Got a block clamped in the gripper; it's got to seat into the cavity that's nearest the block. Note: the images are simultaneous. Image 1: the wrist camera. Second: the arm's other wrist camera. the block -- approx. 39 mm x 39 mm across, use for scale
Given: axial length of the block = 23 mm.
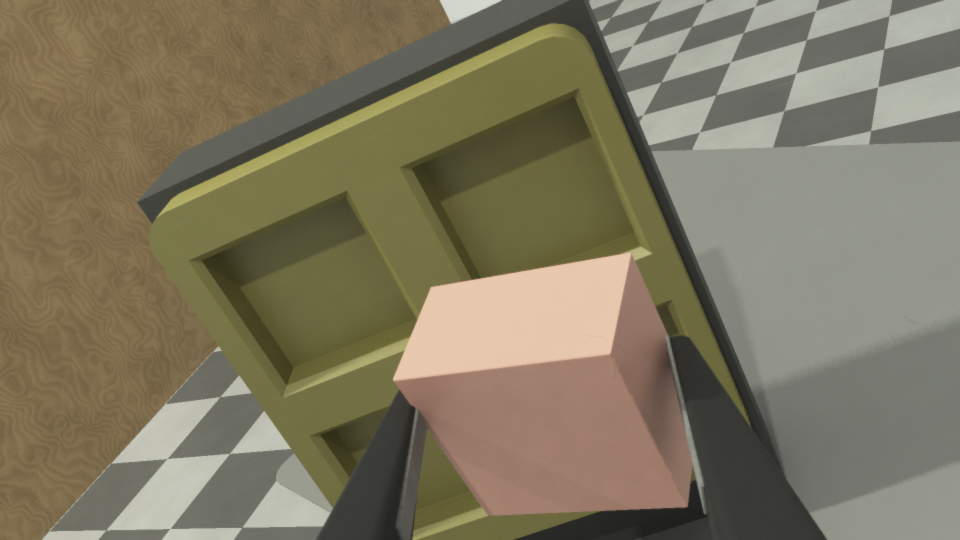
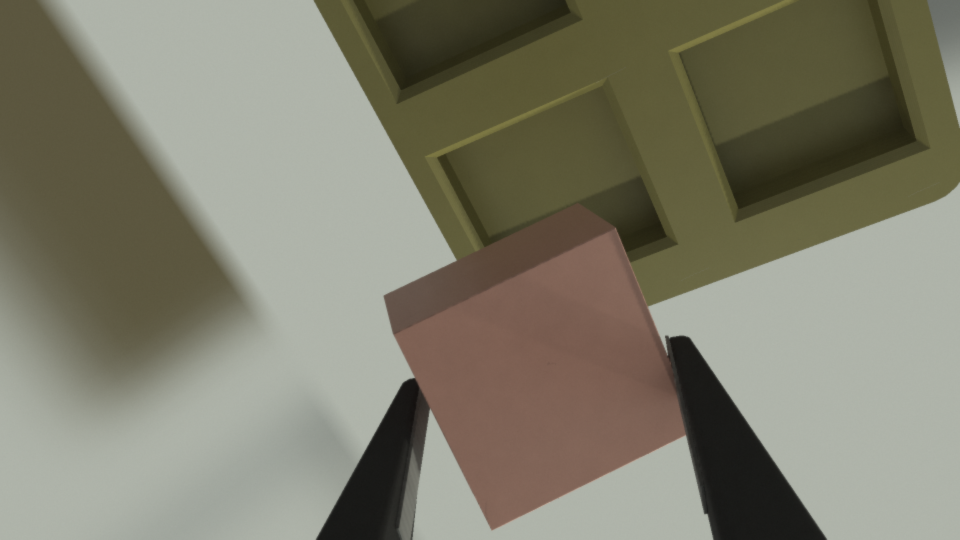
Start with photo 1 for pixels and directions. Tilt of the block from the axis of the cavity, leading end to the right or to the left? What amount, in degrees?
Right, 13°

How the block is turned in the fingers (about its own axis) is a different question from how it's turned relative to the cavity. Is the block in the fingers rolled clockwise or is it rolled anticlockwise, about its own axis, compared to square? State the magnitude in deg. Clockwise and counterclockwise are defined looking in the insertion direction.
Anticlockwise, 12°

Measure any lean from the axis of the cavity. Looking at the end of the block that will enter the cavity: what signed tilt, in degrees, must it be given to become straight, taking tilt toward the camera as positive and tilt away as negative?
-15°

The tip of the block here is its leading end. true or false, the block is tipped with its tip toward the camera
true

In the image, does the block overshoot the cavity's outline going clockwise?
Yes.

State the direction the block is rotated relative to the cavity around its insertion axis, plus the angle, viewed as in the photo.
clockwise, 3°
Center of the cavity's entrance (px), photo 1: (528, 211)
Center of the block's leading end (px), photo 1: (566, 346)
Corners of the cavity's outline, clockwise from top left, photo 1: (410, 171), (574, 99), (641, 250), (486, 311)
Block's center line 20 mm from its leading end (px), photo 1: (545, 430)
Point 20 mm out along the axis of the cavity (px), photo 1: (528, 248)
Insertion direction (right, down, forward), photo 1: [0.04, -0.47, 0.88]
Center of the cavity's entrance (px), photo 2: (553, 201)
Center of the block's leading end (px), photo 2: (522, 340)
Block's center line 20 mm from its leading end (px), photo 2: (547, 377)
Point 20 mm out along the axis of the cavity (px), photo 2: (555, 239)
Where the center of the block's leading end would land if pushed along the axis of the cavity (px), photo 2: (525, 201)
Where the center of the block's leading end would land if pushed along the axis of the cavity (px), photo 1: (556, 210)

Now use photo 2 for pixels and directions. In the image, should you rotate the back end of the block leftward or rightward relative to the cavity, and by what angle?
Leftward, 13°
